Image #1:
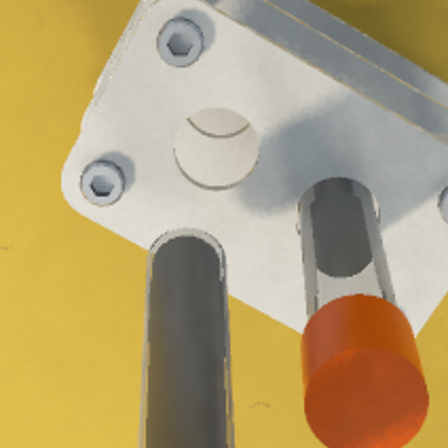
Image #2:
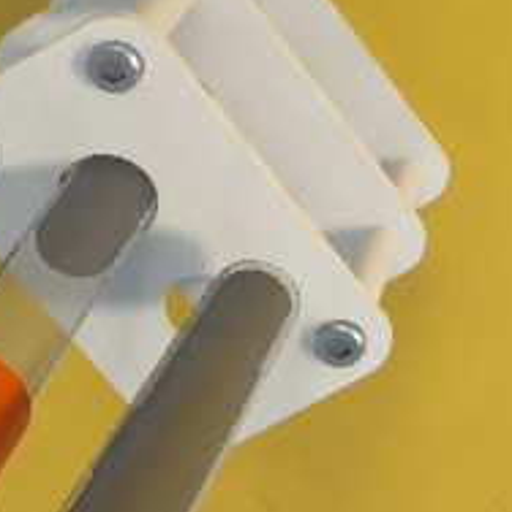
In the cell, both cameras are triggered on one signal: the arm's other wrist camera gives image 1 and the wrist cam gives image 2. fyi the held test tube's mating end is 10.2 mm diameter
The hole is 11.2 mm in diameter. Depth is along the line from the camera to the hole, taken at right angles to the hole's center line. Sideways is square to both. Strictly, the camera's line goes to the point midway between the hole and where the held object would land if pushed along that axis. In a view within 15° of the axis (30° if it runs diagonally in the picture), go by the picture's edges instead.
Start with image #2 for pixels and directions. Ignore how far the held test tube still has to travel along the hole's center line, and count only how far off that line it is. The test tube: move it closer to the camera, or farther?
Farther
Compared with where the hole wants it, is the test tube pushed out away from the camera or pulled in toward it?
Pulled in
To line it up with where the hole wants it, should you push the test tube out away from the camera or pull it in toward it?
Push out
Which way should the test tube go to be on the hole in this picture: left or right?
left
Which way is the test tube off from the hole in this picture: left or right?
right
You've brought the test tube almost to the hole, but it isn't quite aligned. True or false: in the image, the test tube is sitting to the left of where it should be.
False
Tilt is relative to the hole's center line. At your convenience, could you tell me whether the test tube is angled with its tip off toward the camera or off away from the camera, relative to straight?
Away
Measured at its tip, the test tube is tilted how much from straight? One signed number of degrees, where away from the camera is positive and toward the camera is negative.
+8°
